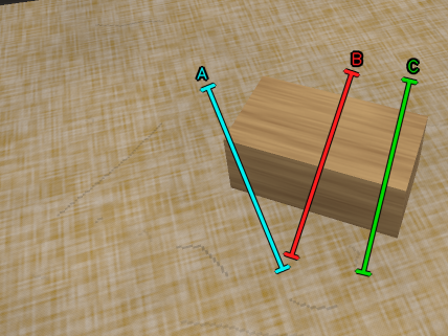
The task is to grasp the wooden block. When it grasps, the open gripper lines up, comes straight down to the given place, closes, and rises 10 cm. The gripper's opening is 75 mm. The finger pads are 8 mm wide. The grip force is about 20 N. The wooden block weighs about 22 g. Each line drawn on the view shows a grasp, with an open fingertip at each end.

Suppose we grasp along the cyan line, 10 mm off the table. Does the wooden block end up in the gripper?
No
